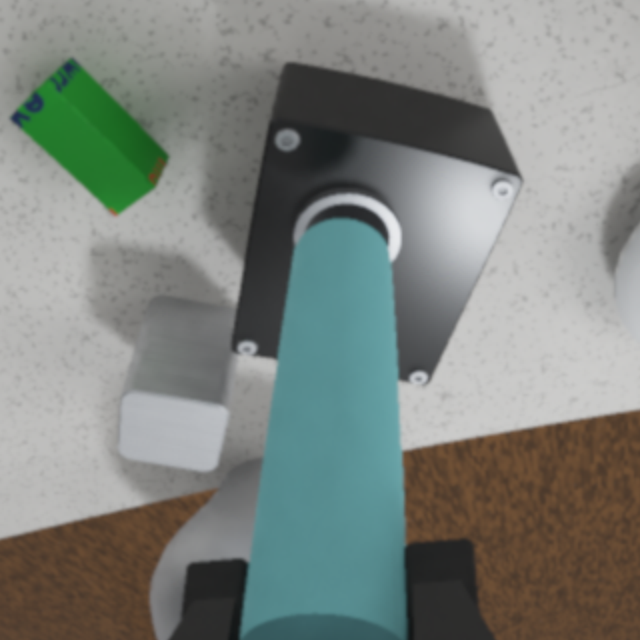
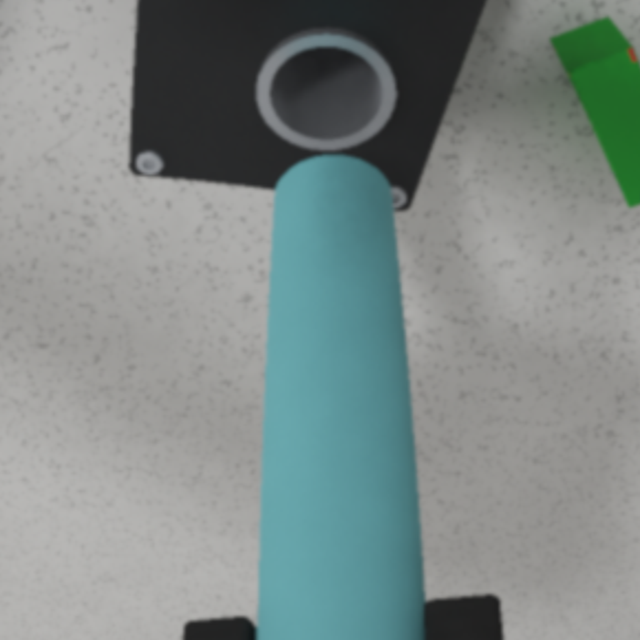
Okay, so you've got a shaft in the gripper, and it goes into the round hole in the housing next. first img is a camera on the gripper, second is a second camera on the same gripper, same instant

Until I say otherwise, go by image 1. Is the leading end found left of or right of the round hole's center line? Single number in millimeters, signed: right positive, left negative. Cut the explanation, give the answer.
-1.4
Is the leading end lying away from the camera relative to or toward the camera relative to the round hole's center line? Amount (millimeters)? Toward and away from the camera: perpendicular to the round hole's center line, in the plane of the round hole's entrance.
toward, 11.3 mm
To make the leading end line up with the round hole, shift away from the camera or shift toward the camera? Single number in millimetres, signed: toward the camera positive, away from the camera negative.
-11.3
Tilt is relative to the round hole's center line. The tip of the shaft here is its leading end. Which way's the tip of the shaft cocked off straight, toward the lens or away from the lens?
Away
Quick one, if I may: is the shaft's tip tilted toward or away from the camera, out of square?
Away
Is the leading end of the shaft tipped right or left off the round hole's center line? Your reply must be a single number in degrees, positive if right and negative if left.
1
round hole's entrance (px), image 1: (347, 239)
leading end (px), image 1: (341, 261)
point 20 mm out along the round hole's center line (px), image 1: (347, 279)
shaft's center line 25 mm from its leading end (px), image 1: (339, 317)
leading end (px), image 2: (333, 201)
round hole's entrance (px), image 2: (326, 94)
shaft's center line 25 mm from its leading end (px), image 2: (335, 286)
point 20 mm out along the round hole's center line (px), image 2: (325, 136)
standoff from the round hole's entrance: 27.5 mm
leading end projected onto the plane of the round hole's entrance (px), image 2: (333, 136)
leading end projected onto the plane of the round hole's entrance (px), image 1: (342, 205)
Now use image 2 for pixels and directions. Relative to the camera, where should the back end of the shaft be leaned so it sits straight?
Toward the camera
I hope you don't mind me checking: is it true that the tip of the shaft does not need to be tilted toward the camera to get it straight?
Yes
